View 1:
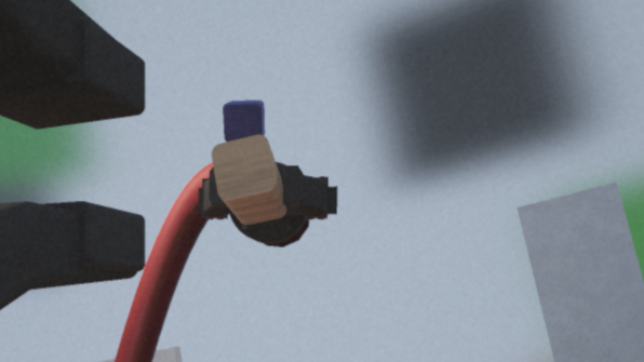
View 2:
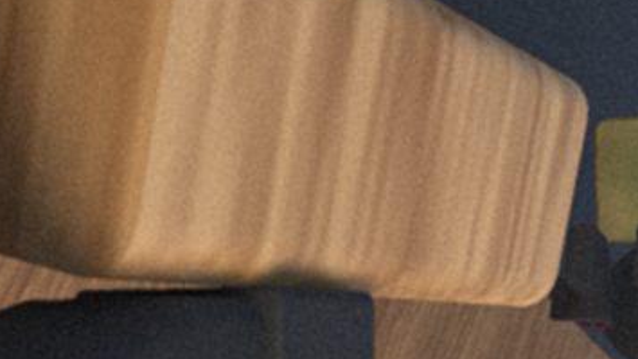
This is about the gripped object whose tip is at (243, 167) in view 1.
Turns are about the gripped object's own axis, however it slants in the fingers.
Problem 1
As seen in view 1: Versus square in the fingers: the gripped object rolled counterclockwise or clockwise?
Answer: Counterclockwise
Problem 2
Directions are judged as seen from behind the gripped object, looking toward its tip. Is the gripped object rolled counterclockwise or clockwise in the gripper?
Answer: Clockwise
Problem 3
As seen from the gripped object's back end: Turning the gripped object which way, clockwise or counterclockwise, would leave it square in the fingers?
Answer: Counterclockwise
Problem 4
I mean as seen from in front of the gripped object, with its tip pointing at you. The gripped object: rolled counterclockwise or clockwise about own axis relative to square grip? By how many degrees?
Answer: 12 degrees counterclockwise
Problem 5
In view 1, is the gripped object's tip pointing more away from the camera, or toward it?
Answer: Toward
